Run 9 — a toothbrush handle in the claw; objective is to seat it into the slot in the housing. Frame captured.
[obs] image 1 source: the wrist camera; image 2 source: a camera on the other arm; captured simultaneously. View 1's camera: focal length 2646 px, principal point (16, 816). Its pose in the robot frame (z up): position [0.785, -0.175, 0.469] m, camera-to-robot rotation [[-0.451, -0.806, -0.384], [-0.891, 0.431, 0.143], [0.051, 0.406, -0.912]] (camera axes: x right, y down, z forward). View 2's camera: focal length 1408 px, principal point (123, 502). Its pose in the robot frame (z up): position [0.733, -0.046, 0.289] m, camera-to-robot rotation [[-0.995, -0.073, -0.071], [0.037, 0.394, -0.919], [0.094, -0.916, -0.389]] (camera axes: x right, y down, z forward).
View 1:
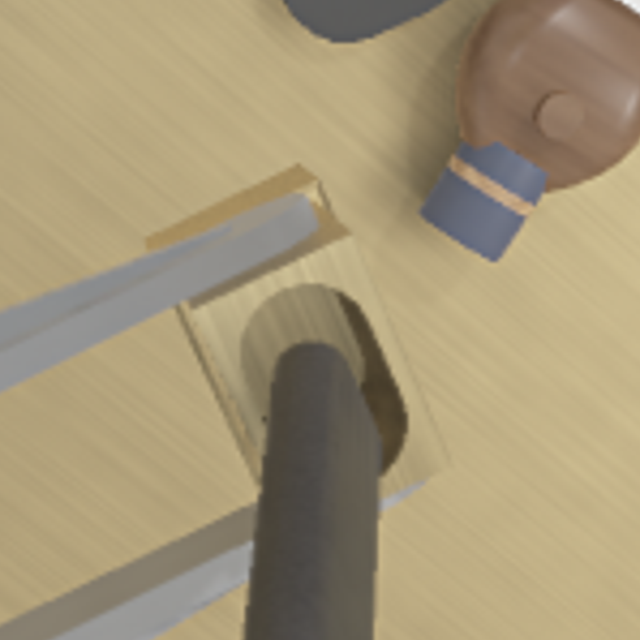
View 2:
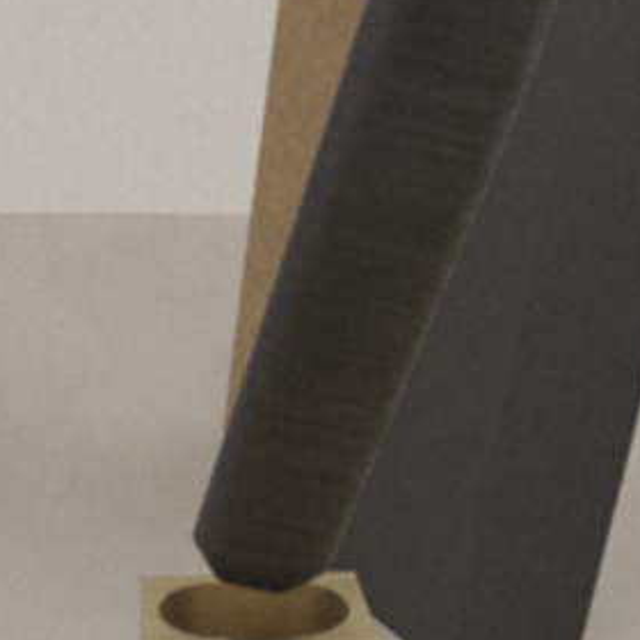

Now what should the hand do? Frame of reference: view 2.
Swing the toothbrush handle's tail end 15° left and 14° away from the camera, pivoting on its leading end. Then slide it straight in.
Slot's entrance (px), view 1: (324, 389)
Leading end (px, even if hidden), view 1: (329, 392)
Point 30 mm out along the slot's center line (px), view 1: (362, 445)
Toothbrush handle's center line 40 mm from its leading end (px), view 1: (311, 617)
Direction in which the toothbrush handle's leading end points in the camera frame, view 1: [0.13, -0.60, 0.79]
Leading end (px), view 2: (251, 575)
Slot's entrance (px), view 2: (253, 608)
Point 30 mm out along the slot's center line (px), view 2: (259, 344)
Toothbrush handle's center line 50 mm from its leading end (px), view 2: (407, 152)
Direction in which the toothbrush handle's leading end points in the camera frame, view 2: [-0.22, 0.77, 0.60]
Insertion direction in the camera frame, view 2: [0.02, 0.92, 0.39]
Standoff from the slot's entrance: 3.9 mm
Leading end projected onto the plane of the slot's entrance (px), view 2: (250, 607)
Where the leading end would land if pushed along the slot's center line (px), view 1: (324, 385)
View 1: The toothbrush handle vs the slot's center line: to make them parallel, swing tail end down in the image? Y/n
No
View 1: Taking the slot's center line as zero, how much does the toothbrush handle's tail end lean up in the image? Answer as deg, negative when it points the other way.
-19
